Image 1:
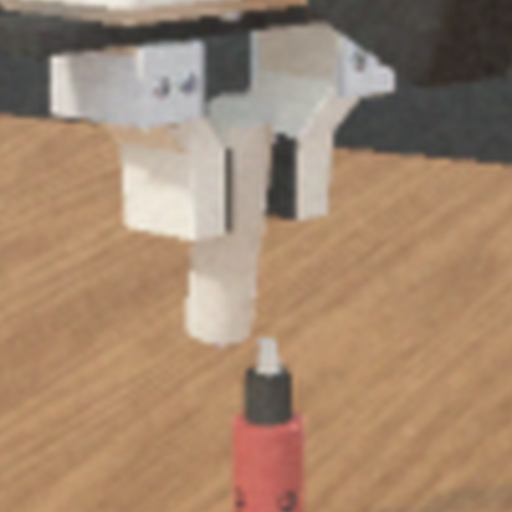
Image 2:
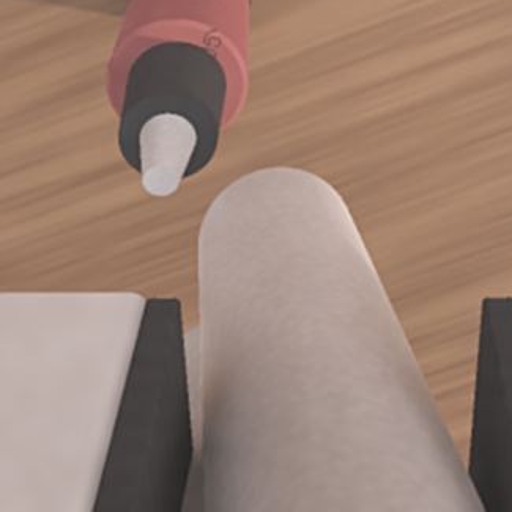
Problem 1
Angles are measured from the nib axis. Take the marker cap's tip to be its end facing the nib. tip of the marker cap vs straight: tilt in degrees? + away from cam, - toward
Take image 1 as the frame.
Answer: +14°
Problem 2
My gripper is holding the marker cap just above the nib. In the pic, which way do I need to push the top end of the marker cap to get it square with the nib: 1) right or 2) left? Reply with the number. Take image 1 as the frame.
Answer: 2
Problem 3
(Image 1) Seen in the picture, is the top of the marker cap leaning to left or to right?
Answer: right
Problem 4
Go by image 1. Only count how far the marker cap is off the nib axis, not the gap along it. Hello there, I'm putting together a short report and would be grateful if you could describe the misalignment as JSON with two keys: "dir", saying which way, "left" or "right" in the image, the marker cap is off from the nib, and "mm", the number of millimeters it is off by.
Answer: {"dir": "left", "mm": 11.5}
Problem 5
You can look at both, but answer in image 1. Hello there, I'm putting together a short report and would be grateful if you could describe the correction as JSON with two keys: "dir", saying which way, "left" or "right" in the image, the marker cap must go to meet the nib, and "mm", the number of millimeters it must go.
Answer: {"dir": "right", "mm": 11.5}
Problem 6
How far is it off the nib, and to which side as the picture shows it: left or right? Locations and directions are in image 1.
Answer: 11.5 mm to the left
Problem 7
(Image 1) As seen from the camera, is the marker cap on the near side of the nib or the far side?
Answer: near
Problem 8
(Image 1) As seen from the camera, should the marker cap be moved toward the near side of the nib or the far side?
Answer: far
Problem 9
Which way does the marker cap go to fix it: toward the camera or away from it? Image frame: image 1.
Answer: Away from the camera, 4.7 mm.
